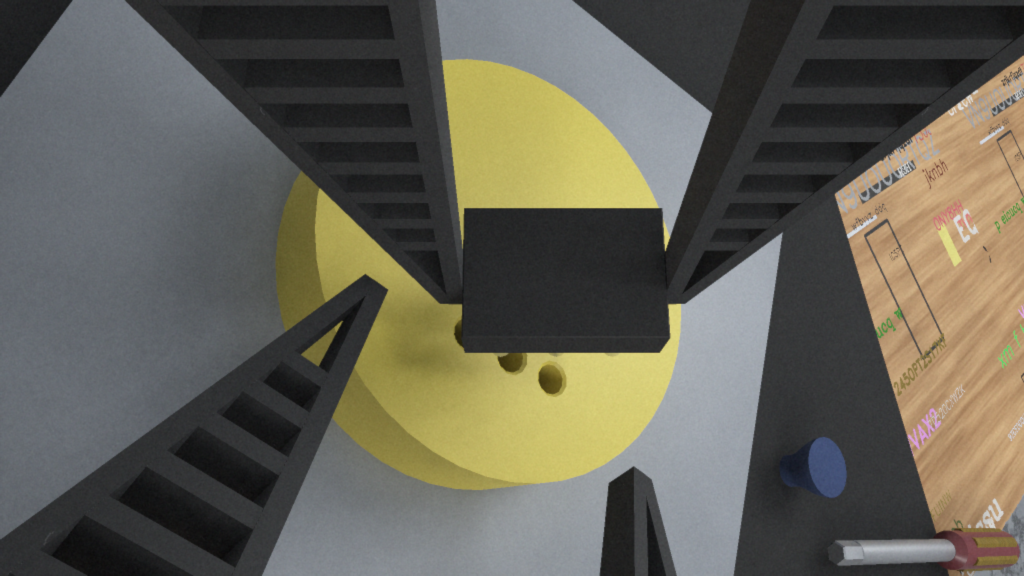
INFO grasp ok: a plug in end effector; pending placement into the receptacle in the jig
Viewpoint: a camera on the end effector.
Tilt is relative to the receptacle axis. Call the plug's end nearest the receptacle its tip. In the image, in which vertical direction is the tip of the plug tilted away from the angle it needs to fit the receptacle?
Down
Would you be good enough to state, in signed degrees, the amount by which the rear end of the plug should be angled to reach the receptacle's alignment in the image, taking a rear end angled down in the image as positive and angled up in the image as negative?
+13.9°
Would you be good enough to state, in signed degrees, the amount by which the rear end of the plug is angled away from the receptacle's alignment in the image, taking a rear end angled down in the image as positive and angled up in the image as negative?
-13.9°
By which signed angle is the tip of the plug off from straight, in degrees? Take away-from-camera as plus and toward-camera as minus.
+31.3°
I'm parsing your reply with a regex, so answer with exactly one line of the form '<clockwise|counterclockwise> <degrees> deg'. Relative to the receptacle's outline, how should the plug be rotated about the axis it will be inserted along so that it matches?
clockwise 18.7 deg
